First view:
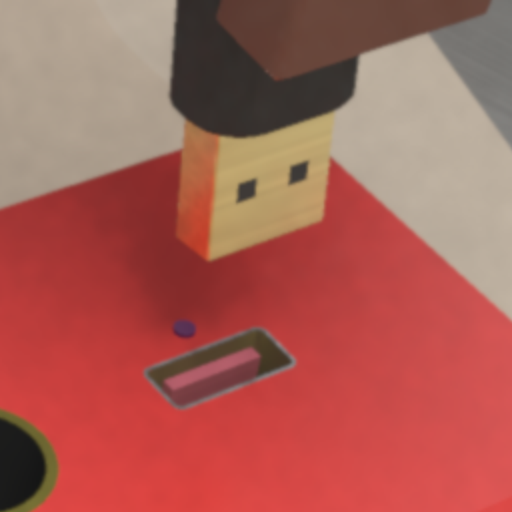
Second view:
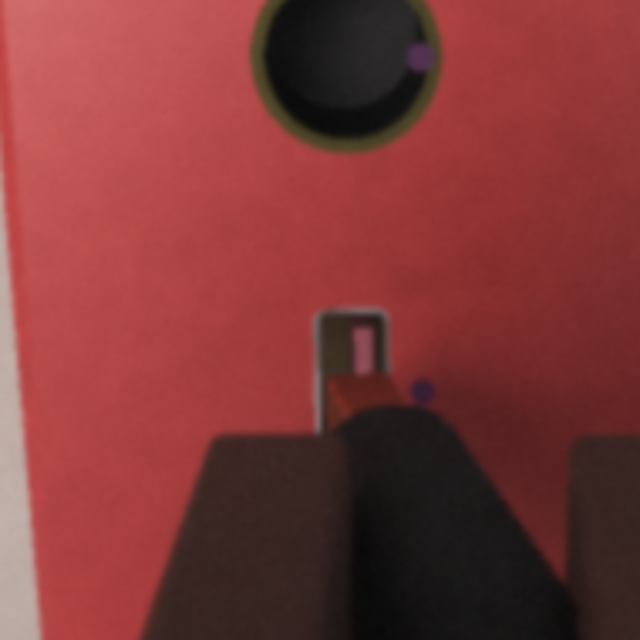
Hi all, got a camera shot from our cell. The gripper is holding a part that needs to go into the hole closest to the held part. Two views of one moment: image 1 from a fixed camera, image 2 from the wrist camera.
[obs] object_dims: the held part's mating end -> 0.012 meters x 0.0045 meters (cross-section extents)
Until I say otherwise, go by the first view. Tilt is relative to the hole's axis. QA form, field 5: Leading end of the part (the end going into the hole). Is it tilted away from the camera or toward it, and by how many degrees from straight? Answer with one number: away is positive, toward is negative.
-6°
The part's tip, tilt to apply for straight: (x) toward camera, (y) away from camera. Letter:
y
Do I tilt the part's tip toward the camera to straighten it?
No.
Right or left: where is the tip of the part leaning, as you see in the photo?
right
